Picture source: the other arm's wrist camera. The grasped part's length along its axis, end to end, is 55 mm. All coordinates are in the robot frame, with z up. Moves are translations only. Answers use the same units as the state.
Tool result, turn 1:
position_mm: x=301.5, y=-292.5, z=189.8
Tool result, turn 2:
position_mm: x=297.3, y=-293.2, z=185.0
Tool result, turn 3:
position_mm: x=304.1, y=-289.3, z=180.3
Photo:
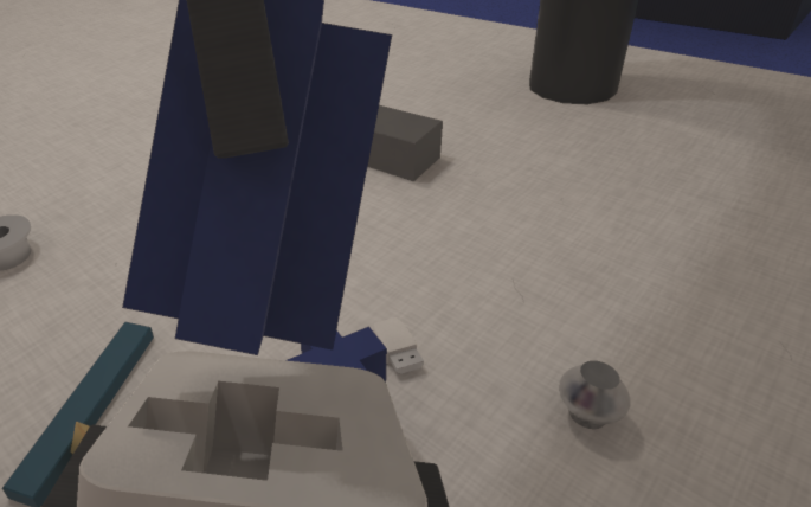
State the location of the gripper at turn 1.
x=301.5, y=-292.5, z=189.8

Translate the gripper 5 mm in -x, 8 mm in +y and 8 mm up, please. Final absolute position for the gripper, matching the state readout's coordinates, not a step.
x=299.1, y=-281.3, z=188.3
